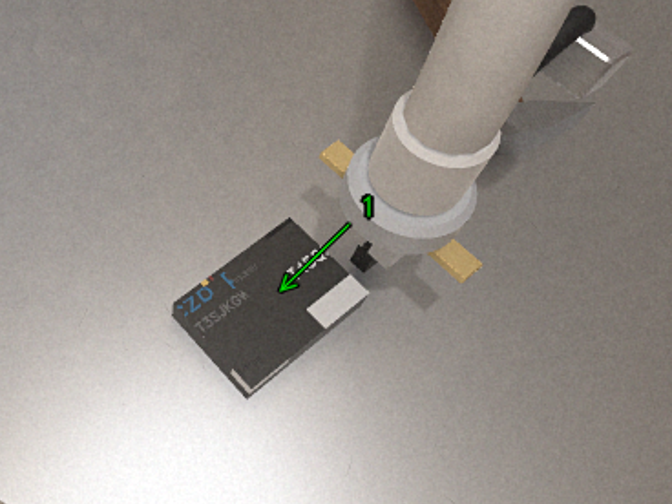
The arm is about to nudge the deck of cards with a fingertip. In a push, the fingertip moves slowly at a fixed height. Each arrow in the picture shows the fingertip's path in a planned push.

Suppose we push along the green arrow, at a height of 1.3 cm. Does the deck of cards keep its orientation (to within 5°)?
Yes.
